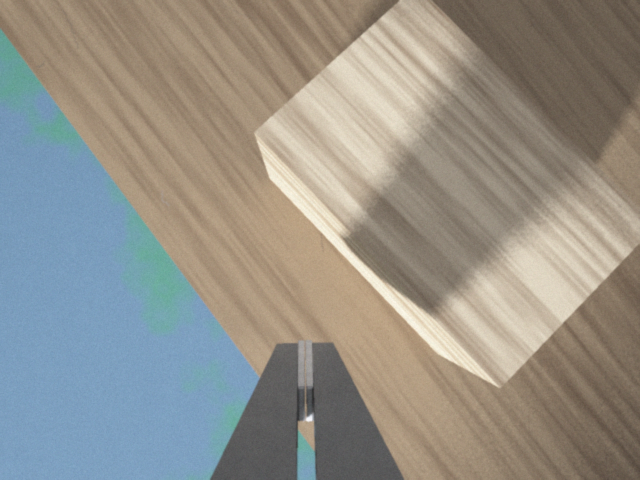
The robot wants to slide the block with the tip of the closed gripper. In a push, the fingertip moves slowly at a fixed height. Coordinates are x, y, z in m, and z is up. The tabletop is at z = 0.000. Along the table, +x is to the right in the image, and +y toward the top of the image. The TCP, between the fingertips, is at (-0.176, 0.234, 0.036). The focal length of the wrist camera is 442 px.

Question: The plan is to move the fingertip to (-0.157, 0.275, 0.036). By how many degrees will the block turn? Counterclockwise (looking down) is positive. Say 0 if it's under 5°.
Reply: -24

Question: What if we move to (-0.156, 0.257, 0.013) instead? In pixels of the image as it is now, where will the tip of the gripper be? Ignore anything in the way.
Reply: (380, 251)
